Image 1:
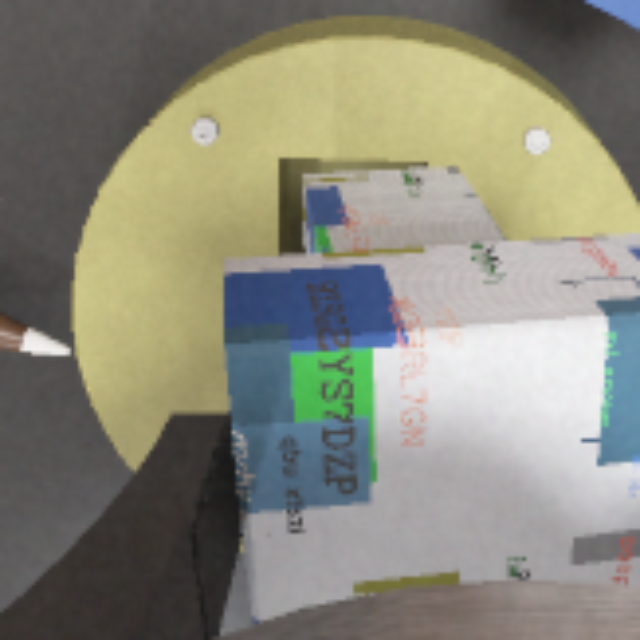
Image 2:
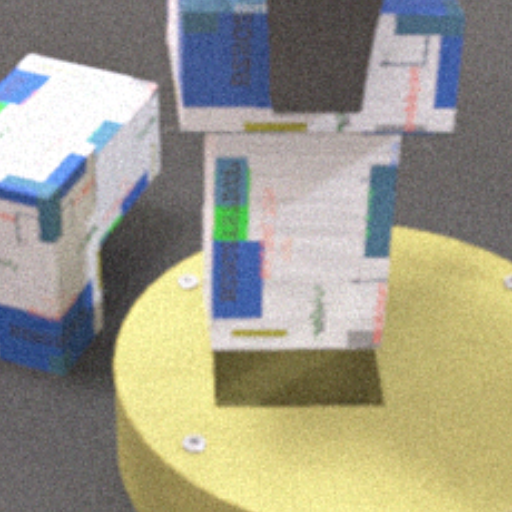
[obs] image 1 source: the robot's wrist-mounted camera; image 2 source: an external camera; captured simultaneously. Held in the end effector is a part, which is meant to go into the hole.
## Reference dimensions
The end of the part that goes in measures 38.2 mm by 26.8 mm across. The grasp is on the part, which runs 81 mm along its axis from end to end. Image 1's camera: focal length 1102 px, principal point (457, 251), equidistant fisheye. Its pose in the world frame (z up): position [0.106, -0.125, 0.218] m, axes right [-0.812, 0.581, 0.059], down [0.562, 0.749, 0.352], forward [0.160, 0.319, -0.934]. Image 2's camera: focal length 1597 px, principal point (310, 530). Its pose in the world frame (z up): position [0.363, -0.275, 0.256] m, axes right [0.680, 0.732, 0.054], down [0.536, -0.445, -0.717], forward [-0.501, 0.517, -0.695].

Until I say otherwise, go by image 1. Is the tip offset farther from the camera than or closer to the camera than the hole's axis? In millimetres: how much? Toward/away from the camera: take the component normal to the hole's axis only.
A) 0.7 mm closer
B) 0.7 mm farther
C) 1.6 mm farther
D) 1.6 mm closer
D
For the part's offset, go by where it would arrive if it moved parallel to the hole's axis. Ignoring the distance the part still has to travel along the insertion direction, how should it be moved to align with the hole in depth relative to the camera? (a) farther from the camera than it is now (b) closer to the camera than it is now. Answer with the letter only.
a
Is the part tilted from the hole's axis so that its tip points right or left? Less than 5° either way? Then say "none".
left
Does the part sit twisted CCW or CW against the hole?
It sits twisted 2° CCW.
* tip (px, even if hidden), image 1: (380, 271)
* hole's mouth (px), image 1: (351, 259)
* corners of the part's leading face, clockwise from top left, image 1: (309, 178), (449, 171), (447, 355), (316, 365)
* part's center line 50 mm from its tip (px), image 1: (431, 409)
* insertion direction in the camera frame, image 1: [-0.06, -0.35, 0.93]
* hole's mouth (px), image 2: (296, 369)
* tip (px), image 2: (289, 323)
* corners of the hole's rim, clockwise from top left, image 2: (210, 333), (372, 333), (385, 406), (214, 407)
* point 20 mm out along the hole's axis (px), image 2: (300, 298)
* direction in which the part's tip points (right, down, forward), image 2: [-0.05, 0.81, 0.58]
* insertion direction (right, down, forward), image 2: [-0.05, 0.72, 0.69]
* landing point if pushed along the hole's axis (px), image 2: (288, 354)
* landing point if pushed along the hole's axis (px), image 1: (381, 253)
